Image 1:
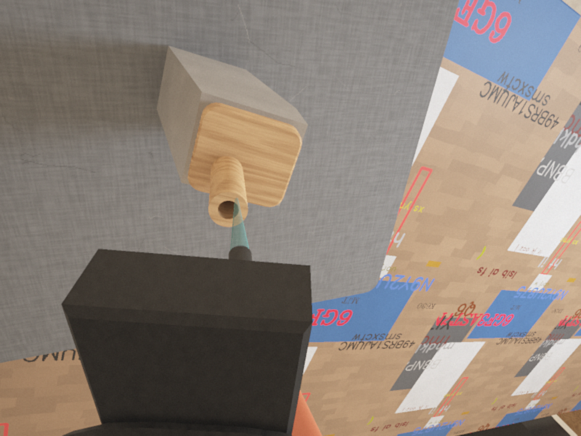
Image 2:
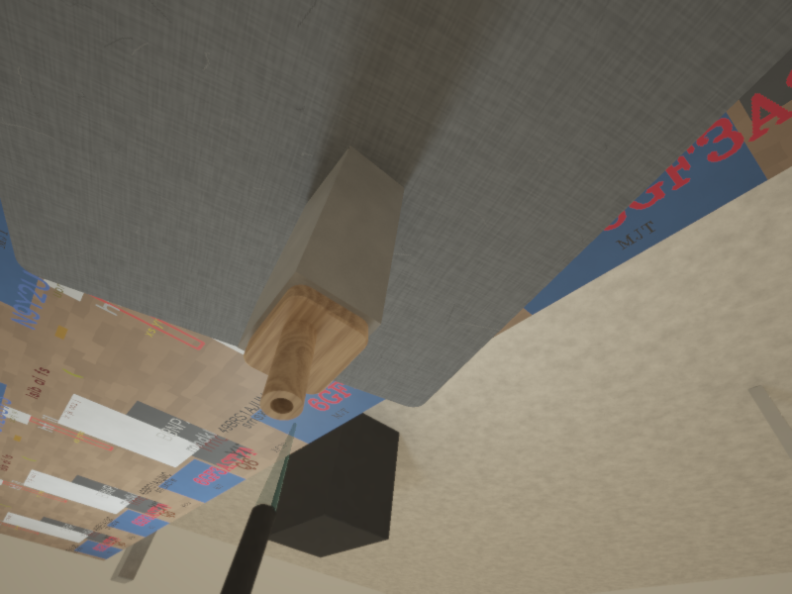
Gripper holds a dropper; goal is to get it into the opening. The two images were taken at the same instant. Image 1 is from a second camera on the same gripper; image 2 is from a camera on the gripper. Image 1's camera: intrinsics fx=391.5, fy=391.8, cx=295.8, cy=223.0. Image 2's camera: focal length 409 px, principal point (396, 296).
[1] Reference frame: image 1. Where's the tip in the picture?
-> (236, 199)
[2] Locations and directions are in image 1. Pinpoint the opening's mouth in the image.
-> (228, 209)
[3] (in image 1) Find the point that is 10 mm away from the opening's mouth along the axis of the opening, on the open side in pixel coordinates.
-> (228, 222)
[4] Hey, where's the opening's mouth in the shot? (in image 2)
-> (281, 405)
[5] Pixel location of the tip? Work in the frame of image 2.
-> (295, 423)
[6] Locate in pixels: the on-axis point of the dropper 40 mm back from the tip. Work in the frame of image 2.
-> (254, 541)
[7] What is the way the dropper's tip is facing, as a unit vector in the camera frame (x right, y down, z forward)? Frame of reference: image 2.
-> [0.06, -0.51, 0.86]
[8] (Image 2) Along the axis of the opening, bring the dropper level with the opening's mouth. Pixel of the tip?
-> (296, 415)
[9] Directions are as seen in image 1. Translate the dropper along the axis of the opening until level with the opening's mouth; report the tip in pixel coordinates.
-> (236, 195)
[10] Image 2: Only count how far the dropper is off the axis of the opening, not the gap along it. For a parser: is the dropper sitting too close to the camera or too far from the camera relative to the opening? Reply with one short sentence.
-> It is too far from the camera.
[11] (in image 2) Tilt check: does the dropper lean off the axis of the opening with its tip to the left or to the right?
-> Right
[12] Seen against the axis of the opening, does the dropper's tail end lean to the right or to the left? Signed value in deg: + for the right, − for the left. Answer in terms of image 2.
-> -6.4
